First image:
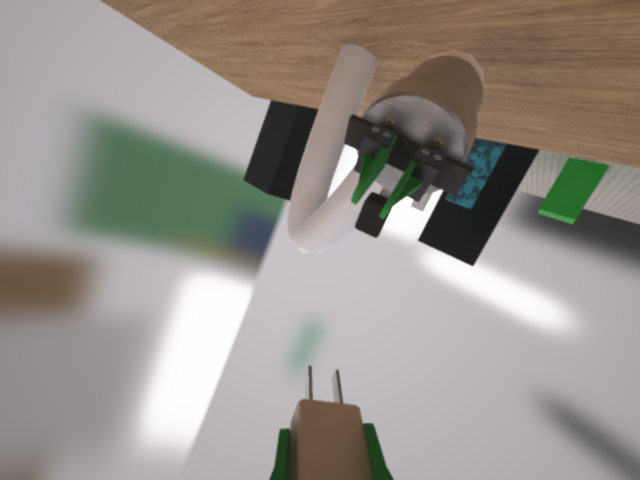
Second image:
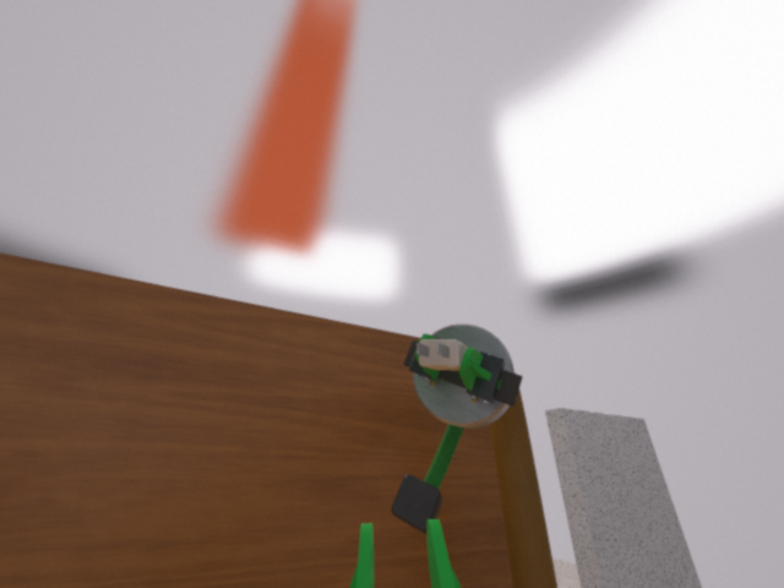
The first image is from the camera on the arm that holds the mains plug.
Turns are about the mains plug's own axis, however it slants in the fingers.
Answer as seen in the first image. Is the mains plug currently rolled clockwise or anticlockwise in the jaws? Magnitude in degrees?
16.6° clockwise
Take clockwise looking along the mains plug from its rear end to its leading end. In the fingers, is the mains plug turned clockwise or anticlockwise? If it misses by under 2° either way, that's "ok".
Clockwise
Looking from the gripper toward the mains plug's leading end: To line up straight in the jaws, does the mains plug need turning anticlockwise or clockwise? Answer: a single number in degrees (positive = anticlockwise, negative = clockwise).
16.6
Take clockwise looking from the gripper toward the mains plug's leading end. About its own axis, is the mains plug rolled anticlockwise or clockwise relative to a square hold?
Clockwise
